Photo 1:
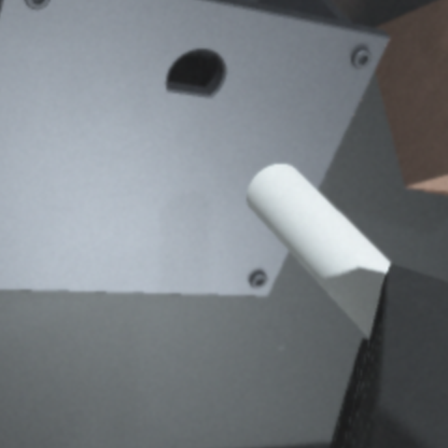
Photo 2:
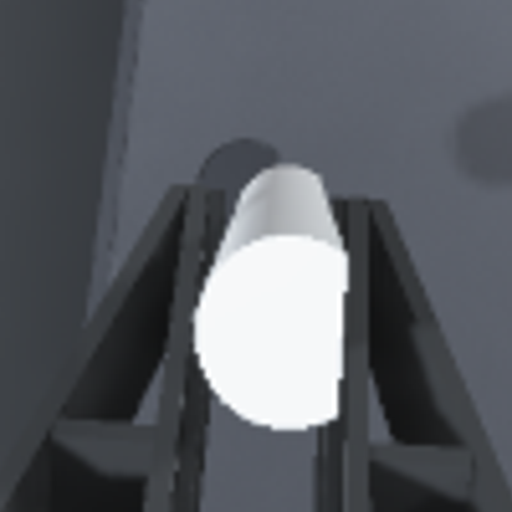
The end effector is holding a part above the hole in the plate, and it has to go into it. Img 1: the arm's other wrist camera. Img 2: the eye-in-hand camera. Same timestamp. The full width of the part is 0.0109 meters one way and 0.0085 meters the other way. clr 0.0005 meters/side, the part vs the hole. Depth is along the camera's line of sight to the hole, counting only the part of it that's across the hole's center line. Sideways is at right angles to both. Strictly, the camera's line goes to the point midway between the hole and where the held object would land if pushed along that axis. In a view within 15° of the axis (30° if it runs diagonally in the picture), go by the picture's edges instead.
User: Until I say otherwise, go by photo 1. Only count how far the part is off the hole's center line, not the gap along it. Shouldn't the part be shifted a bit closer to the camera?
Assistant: No
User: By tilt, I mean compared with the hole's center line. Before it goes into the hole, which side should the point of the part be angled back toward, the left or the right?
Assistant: It should be angled back toward the right.
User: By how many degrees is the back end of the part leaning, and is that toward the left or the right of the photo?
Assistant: 5°, toward the right.
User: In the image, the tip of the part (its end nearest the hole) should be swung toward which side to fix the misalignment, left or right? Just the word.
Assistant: right
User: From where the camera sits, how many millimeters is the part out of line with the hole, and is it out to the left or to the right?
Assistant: 0.6 mm, to the left
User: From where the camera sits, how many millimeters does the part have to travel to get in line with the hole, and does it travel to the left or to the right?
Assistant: 0.6 mm, to the right
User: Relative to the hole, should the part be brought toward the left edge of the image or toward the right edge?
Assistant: It should be brought toward the right edge.
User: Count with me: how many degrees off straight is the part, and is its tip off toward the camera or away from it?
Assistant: 6 degrees, away from the camera.
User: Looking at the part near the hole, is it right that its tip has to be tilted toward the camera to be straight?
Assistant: Yes
